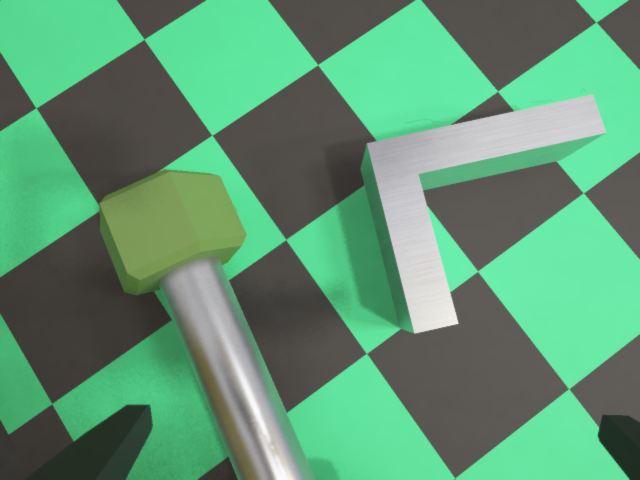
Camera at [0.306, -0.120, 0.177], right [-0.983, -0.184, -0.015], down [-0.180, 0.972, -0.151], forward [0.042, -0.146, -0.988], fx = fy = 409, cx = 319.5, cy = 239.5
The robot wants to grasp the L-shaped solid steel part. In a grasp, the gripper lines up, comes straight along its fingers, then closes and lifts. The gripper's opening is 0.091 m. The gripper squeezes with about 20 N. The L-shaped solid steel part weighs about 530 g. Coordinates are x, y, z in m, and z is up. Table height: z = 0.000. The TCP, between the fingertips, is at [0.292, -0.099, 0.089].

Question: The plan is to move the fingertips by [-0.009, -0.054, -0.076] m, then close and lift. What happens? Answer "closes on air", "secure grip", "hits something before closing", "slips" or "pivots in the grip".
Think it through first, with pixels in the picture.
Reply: Open fingertips: [283, 230] and [507, 233]
Their height above the table: 0.013 m
Way in: clear.
The fingers overlap it by 0.020 m from their tips.
Width at the pads: 0.018 m
Once gripped, the pads press on it head-on.
Weight: about 530 g
Center of mass: [448, 191]
The pads can hold that.
Answer: secure grip

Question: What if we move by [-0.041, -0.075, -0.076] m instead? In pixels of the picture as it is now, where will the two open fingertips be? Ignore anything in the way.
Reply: [370, 196] and [594, 199]

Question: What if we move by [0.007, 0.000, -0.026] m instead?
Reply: [168, 383] and [509, 391]

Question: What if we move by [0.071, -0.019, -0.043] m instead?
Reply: [8, 275] and [289, 280]

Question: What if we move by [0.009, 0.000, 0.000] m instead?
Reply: [110, 404] and [555, 413]

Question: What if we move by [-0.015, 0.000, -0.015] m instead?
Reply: [236, 410] and [620, 418]
